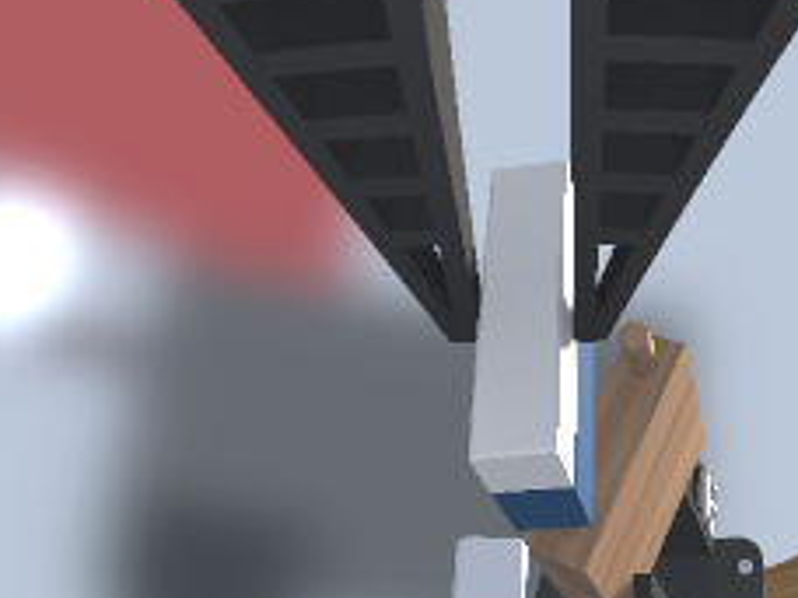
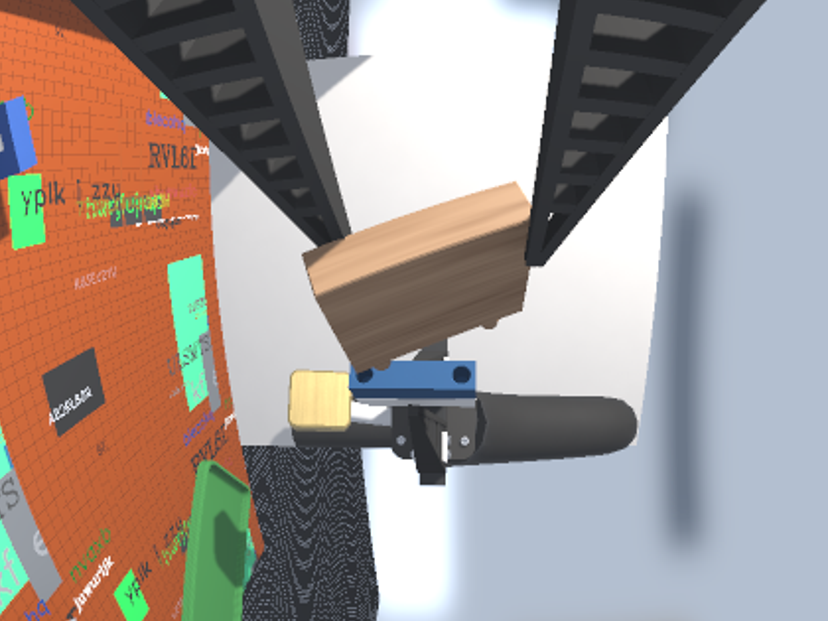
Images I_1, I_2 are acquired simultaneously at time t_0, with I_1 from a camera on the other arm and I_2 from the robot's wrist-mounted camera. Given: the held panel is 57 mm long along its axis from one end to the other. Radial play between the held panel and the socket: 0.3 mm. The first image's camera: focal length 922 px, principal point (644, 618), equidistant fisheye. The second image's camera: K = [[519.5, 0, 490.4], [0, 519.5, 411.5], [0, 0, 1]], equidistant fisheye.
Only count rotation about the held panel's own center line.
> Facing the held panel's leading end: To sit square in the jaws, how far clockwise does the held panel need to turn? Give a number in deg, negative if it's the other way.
-23
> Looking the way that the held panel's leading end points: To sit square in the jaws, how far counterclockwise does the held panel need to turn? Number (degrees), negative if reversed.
-23
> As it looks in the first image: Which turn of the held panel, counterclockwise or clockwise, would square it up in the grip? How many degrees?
23° counterclockwise
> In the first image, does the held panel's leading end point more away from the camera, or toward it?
Toward
